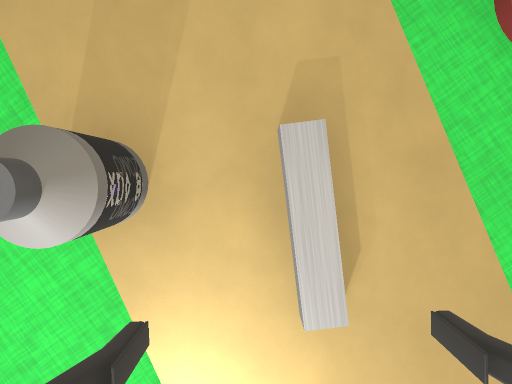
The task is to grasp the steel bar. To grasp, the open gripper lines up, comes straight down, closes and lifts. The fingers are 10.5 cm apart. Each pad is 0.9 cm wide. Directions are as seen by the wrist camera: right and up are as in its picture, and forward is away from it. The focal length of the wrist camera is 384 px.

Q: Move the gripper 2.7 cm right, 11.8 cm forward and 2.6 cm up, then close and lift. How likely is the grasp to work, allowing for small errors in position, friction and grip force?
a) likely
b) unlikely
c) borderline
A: c

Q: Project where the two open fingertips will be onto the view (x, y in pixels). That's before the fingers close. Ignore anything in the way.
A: (236, 230) and (390, 225)
